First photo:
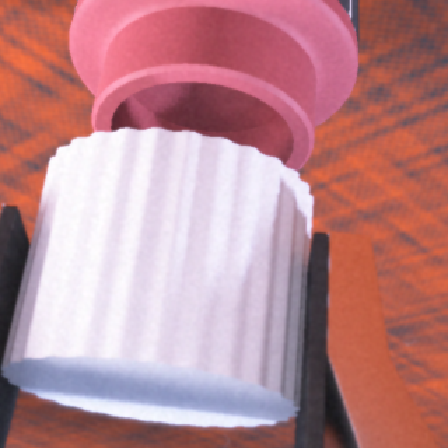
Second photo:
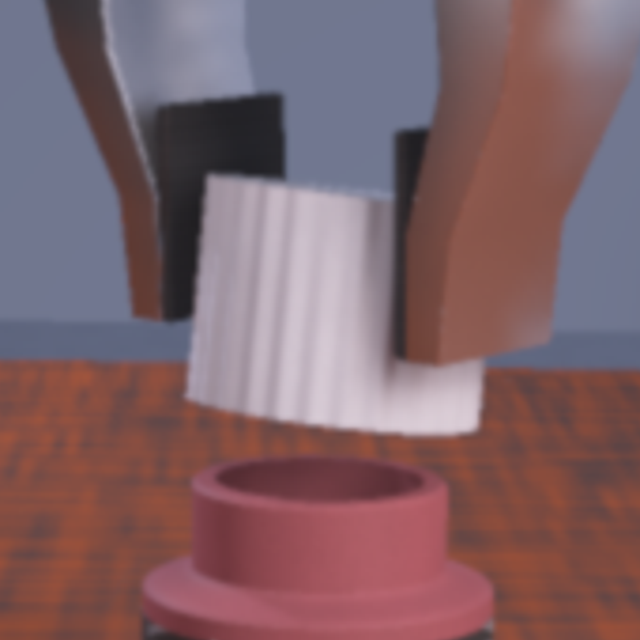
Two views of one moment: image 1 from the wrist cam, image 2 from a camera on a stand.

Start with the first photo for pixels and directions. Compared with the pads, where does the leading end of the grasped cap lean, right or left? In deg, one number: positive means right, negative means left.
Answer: +1
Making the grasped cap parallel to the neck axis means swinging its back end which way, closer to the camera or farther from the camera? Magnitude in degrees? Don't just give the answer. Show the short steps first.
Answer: If it were straight, the grasped cap would be seen about 60° from end-on
It's seen about 67° from end-on
Its back end leans 67 - 60 = 7° farther from the camera, so its leading end points closer to the camera
=> closer, 7°
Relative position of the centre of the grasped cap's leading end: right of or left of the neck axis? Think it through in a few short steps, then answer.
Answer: Leading end at (180, 190), neck at (201, 138)
Gap along the axis ≈ 9.3 mm
Pushed straight on, it lands at (188, 137)
Its miss has a component of 13.3 px left
Scale that way ≈ 6.61 px/mm
Offset = 13.3 / 6.61 = 2.0 mm
=> left
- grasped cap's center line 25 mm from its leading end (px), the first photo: (154, 367)
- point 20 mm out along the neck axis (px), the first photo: (185, 258)
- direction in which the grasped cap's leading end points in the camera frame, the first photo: [0.11, -0.85, 0.52]
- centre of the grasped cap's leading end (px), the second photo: (333, 411)
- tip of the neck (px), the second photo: (320, 479)
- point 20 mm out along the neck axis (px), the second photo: (321, 328)
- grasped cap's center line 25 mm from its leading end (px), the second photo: (352, 220)
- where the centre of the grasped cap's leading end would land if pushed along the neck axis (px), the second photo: (332, 481)
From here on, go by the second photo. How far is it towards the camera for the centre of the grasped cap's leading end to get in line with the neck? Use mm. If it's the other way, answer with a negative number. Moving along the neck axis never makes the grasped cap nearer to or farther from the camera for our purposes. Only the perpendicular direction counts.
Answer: -1.3
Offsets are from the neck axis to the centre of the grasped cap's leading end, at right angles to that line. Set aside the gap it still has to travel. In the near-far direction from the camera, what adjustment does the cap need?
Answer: Move it farther from the camera.
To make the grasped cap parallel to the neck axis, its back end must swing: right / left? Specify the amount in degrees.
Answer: left, 5°
